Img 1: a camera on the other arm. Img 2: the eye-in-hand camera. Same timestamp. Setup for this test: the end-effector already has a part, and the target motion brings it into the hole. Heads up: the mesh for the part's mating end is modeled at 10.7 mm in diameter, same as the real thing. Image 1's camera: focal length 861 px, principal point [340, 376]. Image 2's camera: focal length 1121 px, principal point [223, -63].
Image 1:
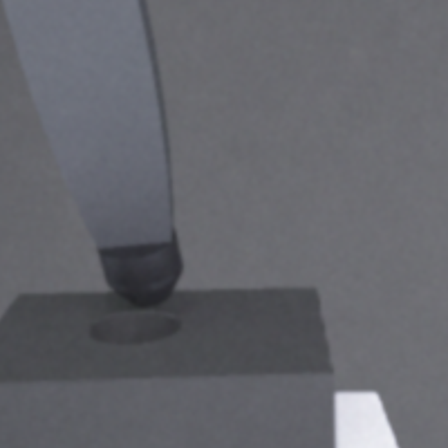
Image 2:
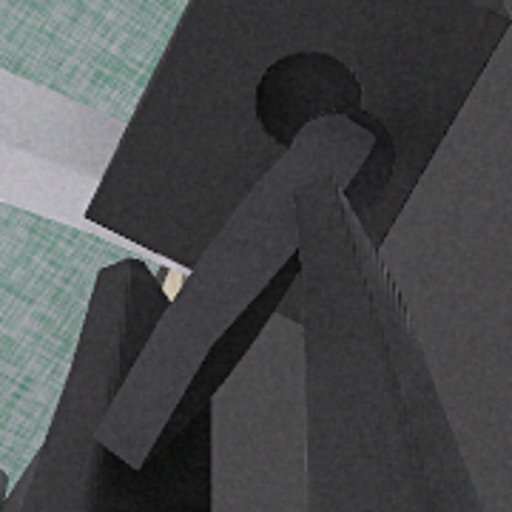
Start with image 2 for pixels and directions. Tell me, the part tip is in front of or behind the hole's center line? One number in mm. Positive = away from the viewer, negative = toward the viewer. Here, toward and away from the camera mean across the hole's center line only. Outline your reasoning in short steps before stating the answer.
Image 2: tip at [351, 148], hole at [310, 104]
Image 1: tip at [150, 293], hole at [134, 326]
Let g be the gap along the axis, d the offset away from image 2's camera, and s the offset to the right in image 2
s ≈ 4.7 mm
In image 2 it looks 4.6 mm out along the axis: 0.36 g + 0.93 d - 0.05 s = 4.6
In image 1 it looks 4.4 mm out along the axis: 0.94 g + 0.1 d + 0.34 s = 4.4
Solving: g = 2.5 mm, d = 4.2 mm
=> 4.2
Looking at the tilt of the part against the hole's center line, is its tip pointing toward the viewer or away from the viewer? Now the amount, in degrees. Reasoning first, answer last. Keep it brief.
Tip at [351, 148]
50 mm back along its center line: [235, 289]
If it were straight, that would be at [359, 438]
The difference has a component of 126.4 px toward the viewer
At about 12.82 px/mm, that's 126.4 / 12.82 = 9.9 mm
Its rear end leans asin(9.9 / 50) = 11° that way, so its tip points away from the viewer
=> Away, 11 deg
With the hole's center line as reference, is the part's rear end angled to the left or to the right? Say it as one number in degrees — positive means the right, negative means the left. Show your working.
Tip at [351, 148]
50 mm back along its center line: [235, 289]
If it were straight, that would be at [359, 438]
The difference has a component of 126.6 px to the left
At about 14.41 px/mm, that's 126.6 / 14.41 = 8.8 mm
Its rear end leans asin(8.8 / 50) = 10° that way, so its tip points to the right
=> -10
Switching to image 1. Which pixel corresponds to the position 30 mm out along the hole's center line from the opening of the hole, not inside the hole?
[111, 95]
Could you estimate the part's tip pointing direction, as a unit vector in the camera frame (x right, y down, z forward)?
[0.07, 0.77, 0.63]
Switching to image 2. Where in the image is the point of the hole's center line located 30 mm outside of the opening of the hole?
[301, 227]
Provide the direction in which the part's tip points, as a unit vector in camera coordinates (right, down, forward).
[0.27, -0.02, 0.96]
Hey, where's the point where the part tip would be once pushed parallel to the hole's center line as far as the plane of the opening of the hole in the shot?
[351, 139]
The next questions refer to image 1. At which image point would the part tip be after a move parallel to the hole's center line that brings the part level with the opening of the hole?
[151, 310]
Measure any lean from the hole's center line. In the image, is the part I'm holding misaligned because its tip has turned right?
Yes
